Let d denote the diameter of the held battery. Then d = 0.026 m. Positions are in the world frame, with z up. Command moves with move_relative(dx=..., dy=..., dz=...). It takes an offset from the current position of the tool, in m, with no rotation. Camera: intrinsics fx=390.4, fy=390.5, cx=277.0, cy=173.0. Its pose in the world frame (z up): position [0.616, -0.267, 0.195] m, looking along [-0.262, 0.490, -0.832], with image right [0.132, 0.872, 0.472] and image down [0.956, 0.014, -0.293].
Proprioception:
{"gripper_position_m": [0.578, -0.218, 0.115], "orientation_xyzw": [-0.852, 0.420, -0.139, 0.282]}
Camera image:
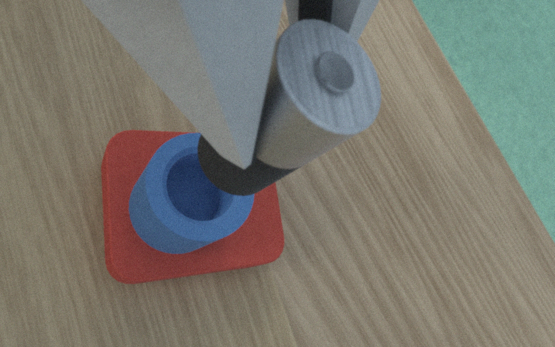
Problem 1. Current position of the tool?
[0.578, -0.218, 0.115]
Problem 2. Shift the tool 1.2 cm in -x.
move_relative(dx=-0.012, dy=0.000, dz=0.000)
